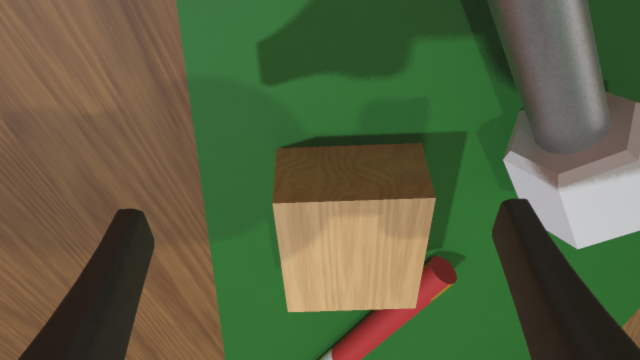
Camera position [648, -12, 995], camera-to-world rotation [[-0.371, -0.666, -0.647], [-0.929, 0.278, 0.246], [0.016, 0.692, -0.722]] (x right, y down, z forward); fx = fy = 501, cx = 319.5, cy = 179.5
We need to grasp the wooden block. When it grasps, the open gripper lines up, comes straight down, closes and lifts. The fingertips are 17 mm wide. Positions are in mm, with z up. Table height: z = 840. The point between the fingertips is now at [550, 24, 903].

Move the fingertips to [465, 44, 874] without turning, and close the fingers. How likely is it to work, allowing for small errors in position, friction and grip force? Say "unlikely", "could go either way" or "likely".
unlikely
